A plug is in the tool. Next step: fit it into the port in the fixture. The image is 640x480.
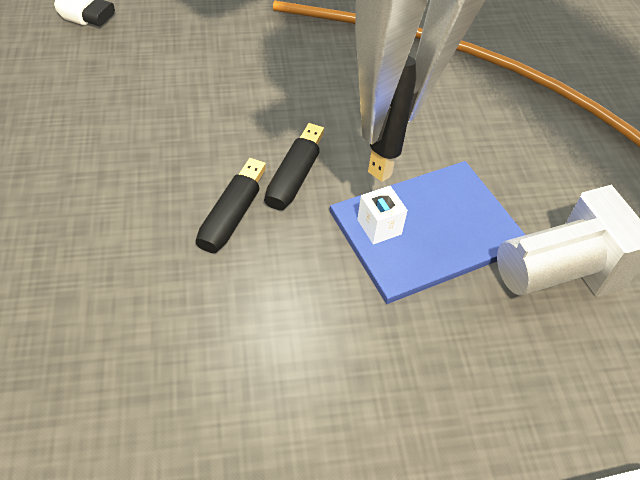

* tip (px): [381, 174]
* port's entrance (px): [384, 202]
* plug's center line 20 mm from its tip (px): [388, 132]
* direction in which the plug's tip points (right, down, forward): [-0.08, 0.73, 0.68]
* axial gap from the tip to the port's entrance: 0.0126 m
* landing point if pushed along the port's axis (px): [377, 194]

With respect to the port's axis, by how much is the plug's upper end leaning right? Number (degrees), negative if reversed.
0

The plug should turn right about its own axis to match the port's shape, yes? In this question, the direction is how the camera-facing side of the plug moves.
no

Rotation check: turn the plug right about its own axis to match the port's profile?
no

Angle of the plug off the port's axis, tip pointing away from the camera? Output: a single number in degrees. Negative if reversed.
-10

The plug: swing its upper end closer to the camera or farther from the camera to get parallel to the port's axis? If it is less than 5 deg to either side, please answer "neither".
closer

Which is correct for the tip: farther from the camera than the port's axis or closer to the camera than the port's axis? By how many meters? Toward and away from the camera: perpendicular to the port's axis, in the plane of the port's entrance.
0.0040 m farther
